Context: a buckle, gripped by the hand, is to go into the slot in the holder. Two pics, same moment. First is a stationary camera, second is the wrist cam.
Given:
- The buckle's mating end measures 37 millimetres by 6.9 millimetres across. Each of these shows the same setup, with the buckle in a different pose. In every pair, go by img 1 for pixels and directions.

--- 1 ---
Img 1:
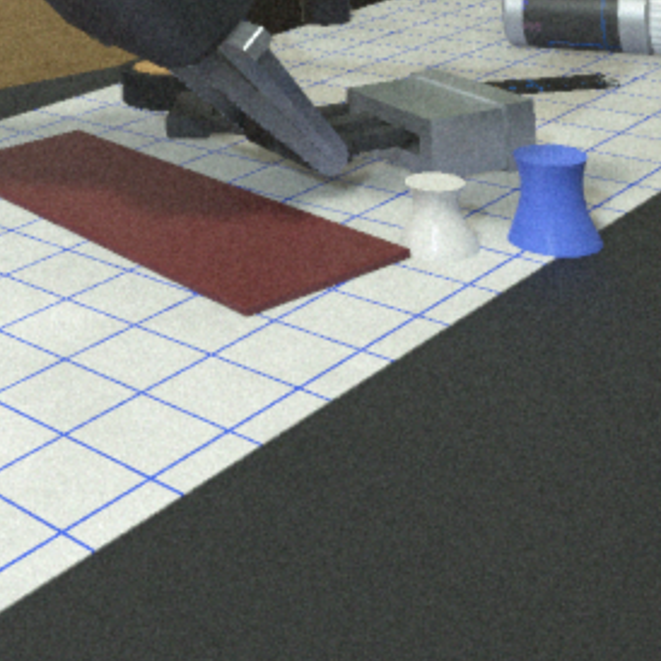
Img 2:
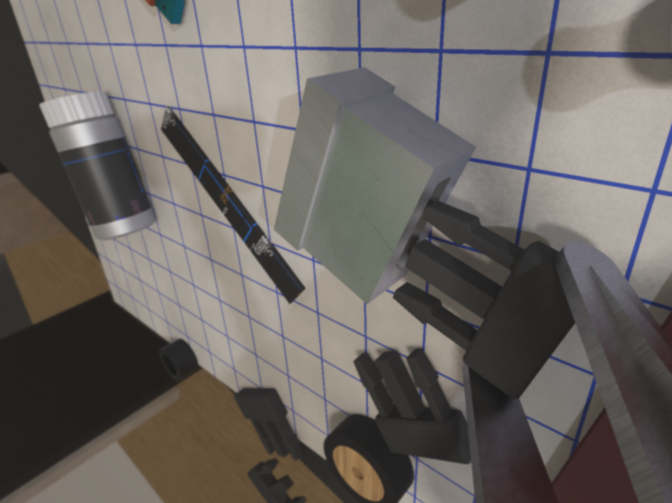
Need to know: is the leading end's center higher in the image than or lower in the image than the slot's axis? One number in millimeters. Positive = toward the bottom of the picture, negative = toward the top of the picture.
-4.4
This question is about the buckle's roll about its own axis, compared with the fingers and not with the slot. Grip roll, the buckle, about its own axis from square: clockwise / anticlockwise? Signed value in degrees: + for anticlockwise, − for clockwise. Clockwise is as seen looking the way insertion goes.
-3
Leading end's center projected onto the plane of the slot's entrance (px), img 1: [380, 121]

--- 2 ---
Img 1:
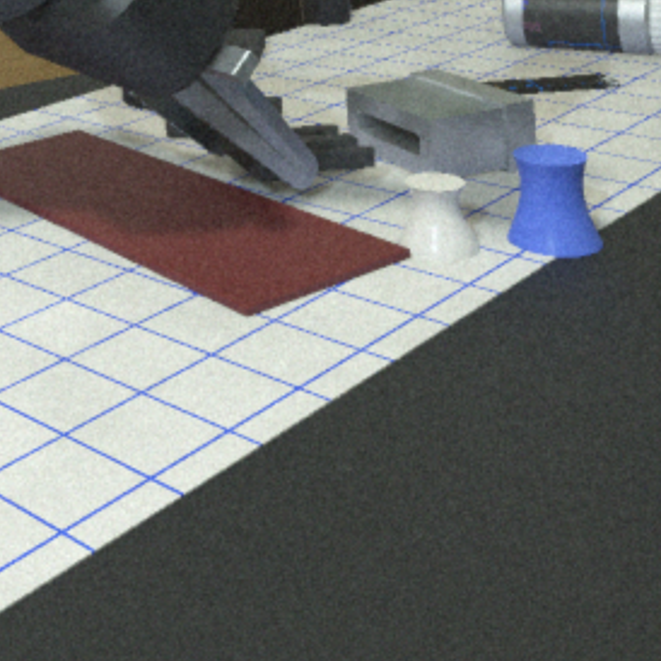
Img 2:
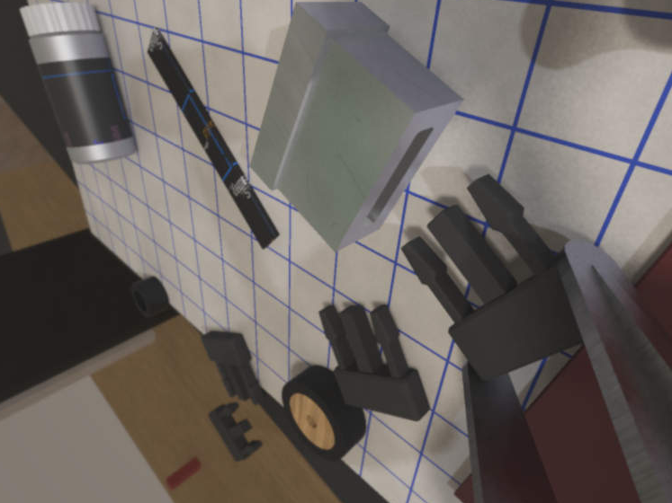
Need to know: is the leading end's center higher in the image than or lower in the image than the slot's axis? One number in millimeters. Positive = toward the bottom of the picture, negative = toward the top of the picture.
+2.3
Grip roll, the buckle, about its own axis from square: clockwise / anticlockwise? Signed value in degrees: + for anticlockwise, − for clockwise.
-1
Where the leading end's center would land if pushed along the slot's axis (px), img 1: [391, 138]
